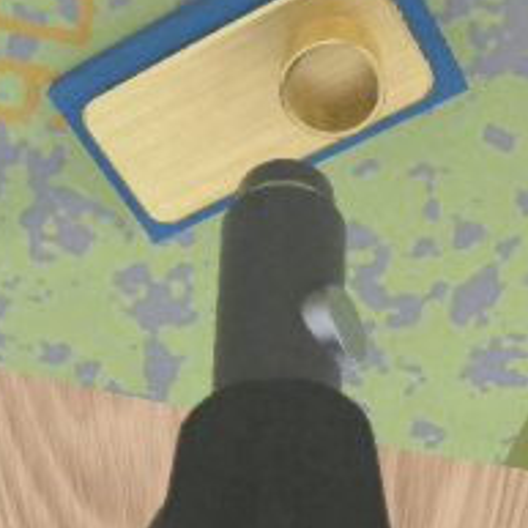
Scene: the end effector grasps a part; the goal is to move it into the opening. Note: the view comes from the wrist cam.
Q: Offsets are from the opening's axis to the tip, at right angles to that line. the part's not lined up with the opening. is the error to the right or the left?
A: to the left

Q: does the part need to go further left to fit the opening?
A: no

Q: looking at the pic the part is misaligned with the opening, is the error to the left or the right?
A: to the left

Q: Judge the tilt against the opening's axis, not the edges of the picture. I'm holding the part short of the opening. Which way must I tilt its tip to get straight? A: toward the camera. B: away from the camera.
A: B

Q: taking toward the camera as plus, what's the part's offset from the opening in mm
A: -6.4 mm
